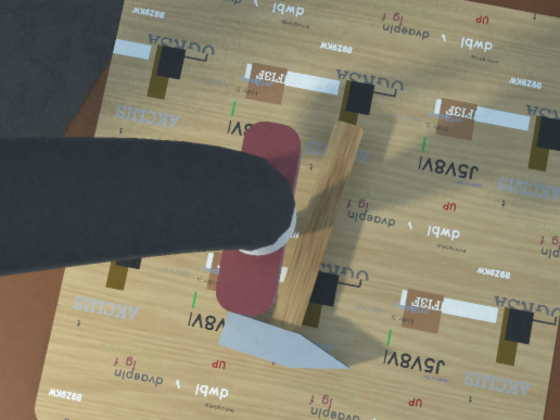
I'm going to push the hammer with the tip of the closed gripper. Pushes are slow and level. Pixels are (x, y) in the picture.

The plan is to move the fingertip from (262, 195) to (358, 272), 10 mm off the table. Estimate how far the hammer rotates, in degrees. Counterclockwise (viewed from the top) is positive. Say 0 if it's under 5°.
-40
